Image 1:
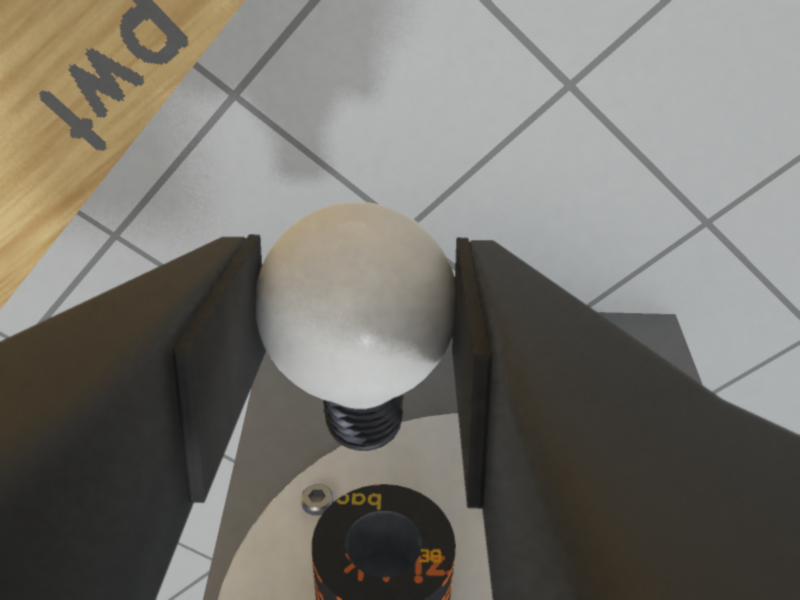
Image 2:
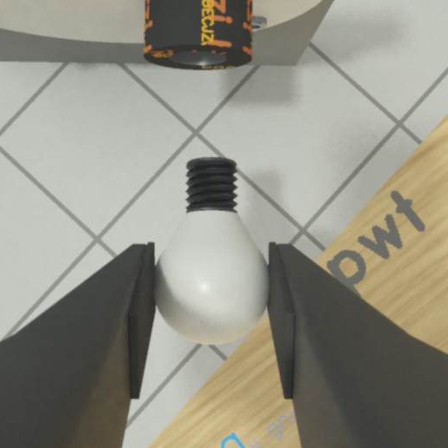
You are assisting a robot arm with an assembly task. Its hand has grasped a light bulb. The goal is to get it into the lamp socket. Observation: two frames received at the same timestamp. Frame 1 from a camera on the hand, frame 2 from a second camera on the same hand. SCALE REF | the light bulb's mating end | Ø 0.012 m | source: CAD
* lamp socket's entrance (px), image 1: (383, 542)
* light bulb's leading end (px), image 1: (364, 419)
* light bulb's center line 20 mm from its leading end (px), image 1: (359, 337)
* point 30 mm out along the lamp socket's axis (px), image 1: (384, 419)
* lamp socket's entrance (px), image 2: (198, 58)
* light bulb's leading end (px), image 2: (211, 162)
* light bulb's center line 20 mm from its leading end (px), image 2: (211, 250)
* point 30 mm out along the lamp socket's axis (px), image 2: (195, 195)
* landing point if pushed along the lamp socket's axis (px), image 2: (213, 65)
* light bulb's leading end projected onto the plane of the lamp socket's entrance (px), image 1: (365, 507)
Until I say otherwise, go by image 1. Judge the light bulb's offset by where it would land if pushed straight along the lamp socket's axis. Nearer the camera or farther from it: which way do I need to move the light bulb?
Nearer the camera.
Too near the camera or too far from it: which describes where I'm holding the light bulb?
Too far from it.
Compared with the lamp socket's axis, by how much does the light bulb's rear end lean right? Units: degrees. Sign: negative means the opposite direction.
-1
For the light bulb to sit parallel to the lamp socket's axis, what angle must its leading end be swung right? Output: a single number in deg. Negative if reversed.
-1
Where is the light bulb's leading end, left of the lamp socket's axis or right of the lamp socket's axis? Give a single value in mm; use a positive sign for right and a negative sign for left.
-3
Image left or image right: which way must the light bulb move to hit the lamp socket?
Image right
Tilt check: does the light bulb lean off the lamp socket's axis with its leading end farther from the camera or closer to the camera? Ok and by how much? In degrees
9° farther
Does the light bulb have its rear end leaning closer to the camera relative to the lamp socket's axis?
yes
